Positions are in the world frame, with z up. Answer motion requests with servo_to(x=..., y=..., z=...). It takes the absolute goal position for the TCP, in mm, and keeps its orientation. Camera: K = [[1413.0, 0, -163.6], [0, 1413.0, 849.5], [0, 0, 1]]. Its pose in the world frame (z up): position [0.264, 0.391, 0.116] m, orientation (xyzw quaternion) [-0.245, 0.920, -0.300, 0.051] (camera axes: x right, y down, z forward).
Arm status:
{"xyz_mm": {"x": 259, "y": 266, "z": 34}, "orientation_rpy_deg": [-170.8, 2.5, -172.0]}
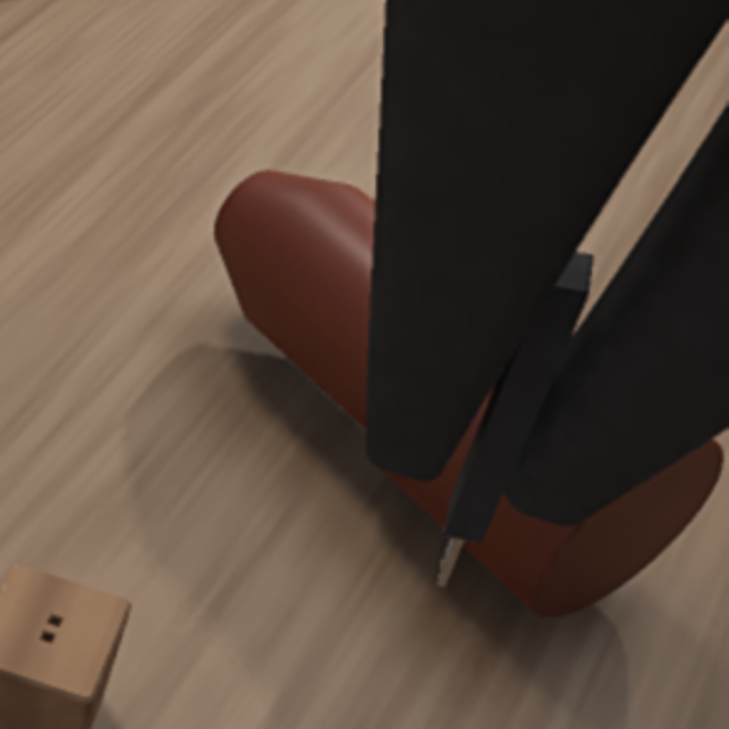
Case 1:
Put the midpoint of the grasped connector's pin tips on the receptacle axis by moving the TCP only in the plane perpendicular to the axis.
servo_to(x=292, y=286, z=34)
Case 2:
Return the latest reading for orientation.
[-170.8, 2.5, -172.0]
